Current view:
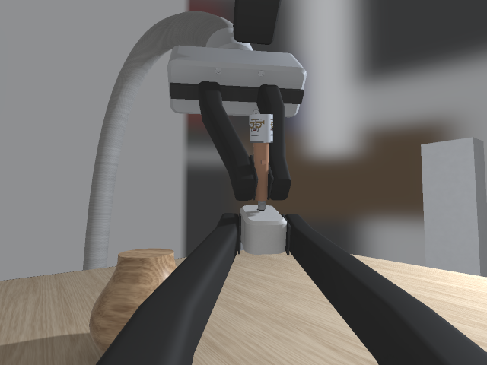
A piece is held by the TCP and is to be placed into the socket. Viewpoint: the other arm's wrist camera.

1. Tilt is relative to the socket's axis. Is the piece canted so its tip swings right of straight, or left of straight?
Right
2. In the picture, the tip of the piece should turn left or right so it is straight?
left
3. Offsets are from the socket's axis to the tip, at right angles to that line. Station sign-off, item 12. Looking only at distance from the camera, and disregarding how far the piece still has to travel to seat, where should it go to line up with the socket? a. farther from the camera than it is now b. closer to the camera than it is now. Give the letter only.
a
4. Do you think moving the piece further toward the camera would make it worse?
Yes
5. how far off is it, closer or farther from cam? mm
closer, 3 mm
